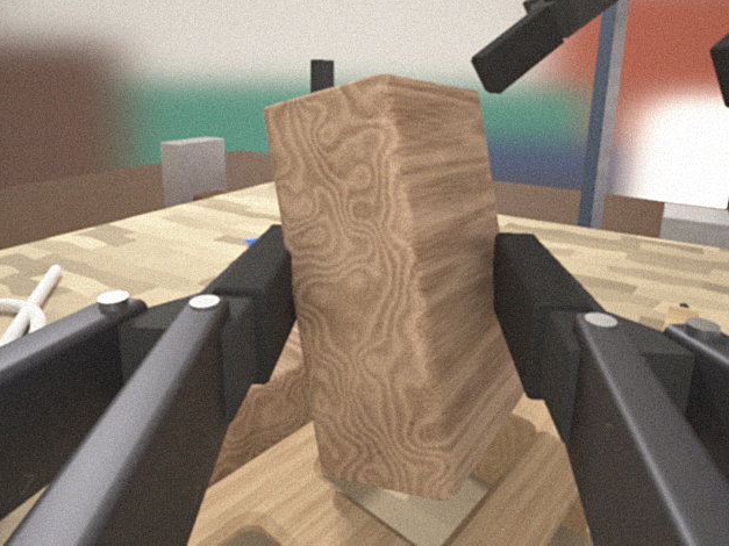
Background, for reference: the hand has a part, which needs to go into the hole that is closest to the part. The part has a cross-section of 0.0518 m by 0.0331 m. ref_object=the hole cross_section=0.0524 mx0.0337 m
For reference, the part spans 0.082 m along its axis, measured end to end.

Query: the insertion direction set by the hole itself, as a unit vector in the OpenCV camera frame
[-0.02, 0.97, 0.23]
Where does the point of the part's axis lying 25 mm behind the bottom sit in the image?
(416, 329)
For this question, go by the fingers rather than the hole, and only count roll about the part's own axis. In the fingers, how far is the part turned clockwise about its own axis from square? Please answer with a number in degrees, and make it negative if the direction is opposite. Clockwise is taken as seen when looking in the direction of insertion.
+29
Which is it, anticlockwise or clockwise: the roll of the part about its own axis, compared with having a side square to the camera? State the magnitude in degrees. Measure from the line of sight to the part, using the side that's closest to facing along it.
Clockwise, 30°
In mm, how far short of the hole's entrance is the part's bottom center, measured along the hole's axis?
6.2 mm
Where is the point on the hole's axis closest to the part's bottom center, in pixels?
(437, 421)
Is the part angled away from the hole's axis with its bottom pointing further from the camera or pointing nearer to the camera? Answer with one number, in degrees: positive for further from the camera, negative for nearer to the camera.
-10
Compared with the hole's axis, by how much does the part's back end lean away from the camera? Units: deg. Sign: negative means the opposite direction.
+10
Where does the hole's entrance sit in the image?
(436, 442)
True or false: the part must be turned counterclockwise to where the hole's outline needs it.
False
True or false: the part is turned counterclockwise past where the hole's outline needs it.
True
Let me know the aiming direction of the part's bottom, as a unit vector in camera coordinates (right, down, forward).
[0.15, 0.99, 0.02]
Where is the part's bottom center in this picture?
(431, 428)
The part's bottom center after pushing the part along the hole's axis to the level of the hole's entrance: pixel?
(430, 449)
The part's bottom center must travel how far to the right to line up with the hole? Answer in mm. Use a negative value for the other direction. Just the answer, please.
+1.3
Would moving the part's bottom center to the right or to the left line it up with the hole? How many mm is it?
Right, 1.3 mm
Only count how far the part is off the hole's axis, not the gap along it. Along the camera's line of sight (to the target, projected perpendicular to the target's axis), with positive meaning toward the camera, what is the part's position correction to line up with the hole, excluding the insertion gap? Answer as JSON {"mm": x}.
{"mm": -2.9}
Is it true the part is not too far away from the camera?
Yes
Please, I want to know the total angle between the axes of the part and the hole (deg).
16°
